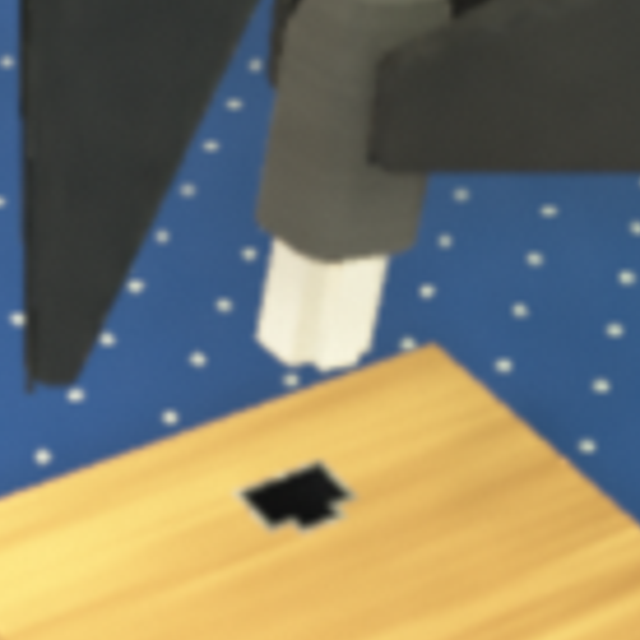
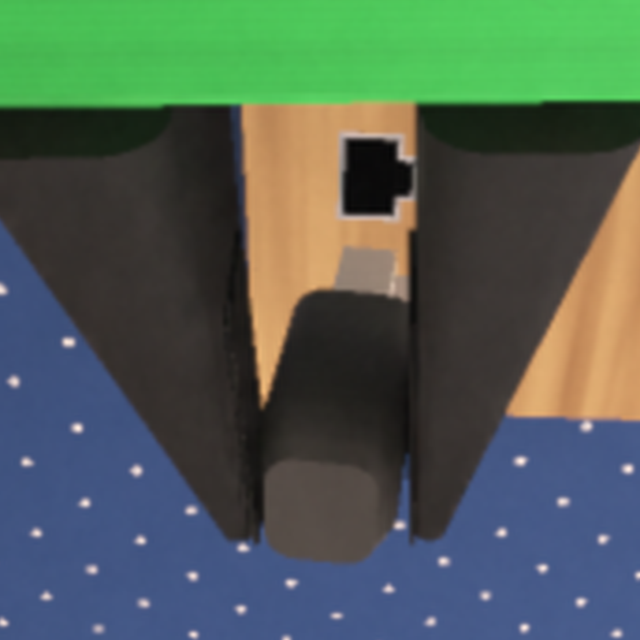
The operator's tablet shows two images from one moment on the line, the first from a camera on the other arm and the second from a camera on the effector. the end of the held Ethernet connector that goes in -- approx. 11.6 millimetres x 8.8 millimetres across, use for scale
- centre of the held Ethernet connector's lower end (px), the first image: (312, 345)
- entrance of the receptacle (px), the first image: (295, 495)
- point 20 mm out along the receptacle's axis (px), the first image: (309, 373)
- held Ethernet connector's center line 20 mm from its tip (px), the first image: (341, 194)
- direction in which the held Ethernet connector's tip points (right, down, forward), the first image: [-0.10, 0.87, 0.48]
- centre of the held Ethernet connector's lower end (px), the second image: (368, 289)
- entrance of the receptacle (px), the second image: (370, 177)
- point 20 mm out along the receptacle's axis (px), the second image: (368, 268)
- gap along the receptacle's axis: 24.3 mm
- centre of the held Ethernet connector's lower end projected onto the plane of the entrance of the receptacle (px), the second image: (370, 177)
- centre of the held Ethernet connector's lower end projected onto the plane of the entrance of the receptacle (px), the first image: (295, 495)

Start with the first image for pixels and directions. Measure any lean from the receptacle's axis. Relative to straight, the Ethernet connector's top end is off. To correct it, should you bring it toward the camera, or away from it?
toward

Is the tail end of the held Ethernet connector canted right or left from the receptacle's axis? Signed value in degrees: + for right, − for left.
4

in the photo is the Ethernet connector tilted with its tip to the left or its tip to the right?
left

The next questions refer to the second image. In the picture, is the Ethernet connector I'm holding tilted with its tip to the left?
No
